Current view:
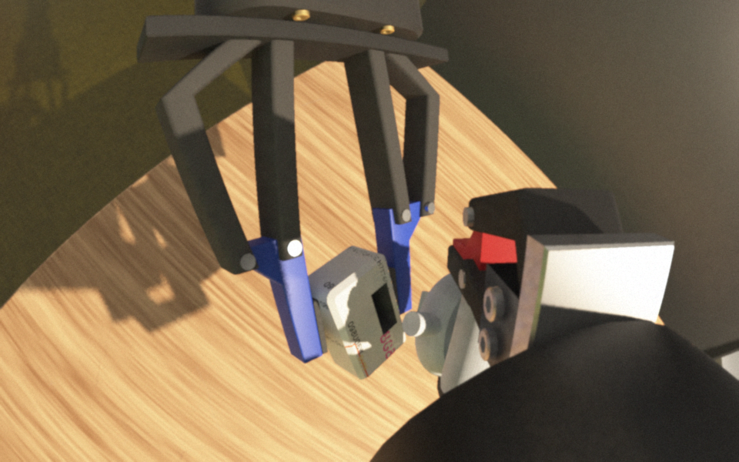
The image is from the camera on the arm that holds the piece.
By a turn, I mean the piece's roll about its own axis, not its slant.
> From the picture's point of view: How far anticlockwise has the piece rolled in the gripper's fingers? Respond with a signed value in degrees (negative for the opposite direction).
-21.9
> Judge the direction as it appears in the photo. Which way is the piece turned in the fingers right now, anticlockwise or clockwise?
clockwise
